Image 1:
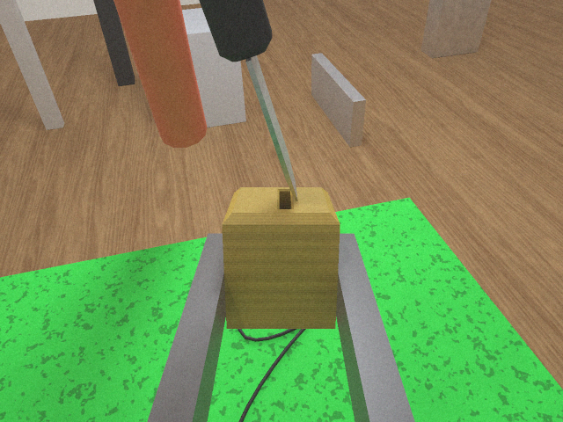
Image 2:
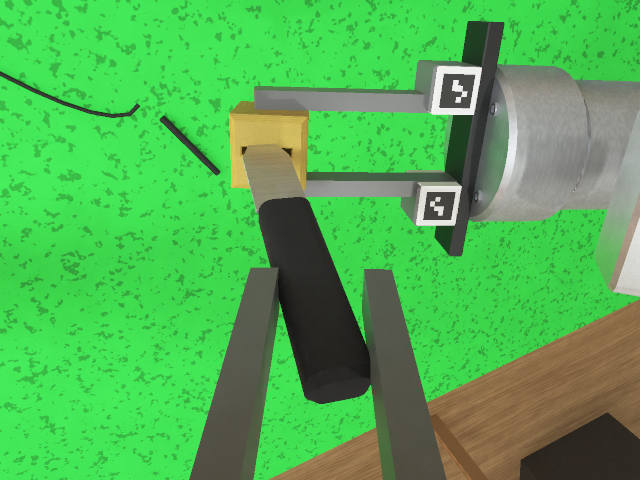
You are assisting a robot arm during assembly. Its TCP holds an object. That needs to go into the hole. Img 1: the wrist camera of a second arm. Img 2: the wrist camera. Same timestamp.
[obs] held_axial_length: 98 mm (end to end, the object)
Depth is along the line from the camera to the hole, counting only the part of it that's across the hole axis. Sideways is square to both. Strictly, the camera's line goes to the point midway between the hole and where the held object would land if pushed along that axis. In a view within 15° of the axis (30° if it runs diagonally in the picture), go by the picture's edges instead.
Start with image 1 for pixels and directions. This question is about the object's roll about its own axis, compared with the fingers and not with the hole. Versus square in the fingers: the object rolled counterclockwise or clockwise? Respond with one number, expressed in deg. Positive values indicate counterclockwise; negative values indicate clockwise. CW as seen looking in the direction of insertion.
-5
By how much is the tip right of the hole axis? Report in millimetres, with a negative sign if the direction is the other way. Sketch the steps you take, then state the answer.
Tip at (295, 191), hole at (285, 198)
Gap along the axis ≈ 1.5 mm
Pushed straight in, it lands at (295, 196)
Its miss has a component of 10.5 px right
Scale that way ≈ 3.87 px/mm
Offset = 10.5 / 3.87 = 2.7 mm
Final answer: 2.7
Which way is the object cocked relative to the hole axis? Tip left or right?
right
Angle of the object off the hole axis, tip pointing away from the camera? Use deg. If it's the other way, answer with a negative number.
16
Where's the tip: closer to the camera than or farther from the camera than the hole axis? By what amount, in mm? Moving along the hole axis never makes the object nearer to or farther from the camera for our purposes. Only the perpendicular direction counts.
1.6 mm farther
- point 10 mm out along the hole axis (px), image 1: (285, 159)
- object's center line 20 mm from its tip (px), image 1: (272, 121)
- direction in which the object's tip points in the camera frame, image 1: [0.29, 0.79, 0.54]
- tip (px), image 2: (262, 145)
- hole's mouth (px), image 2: (266, 151)
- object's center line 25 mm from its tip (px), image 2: (275, 186)
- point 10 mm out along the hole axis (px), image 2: (263, 159)
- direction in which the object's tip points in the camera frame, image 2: [-0.25, -0.66, 0.71]
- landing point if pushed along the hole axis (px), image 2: (262, 144)
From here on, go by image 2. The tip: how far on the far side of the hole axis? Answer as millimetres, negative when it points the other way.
-2.0
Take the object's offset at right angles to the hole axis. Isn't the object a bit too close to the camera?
Yes
